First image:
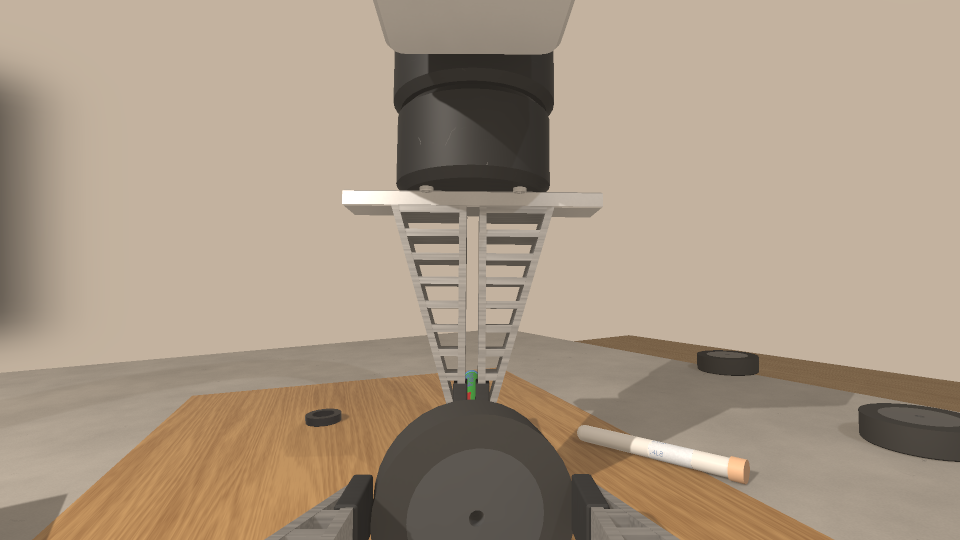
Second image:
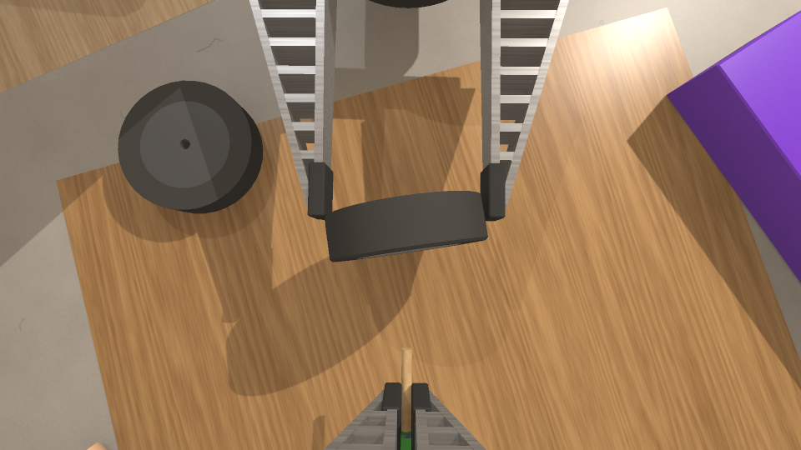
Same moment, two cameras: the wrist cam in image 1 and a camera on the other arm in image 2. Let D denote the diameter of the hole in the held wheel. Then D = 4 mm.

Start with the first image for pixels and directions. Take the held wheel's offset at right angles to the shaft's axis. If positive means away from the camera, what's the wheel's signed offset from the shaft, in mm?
+1 mm

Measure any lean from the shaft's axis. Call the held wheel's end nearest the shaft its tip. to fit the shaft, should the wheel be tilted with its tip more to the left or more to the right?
right

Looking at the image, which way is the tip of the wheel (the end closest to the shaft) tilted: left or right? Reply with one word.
left

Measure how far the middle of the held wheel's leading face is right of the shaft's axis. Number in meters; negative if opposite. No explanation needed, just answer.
0.000

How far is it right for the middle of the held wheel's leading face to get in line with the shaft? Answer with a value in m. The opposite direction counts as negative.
0.000

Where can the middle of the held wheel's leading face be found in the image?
[468, 491]

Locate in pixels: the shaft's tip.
[470, 446]

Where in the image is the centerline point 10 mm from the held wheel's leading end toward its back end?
[474, 509]

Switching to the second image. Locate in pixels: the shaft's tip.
[406, 348]

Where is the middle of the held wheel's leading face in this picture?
[409, 251]

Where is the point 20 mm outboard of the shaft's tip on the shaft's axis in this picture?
[407, 284]

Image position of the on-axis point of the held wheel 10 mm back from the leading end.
[404, 220]

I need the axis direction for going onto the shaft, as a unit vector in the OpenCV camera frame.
[-0.01, 0.99, -0.10]

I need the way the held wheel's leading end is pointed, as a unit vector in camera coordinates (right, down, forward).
[0.14, 0.98, -0.10]

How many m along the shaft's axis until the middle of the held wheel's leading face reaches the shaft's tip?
0.031 m

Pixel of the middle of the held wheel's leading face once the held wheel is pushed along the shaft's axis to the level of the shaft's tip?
[408, 348]

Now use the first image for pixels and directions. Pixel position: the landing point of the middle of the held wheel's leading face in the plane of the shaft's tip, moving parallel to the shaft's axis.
[469, 449]
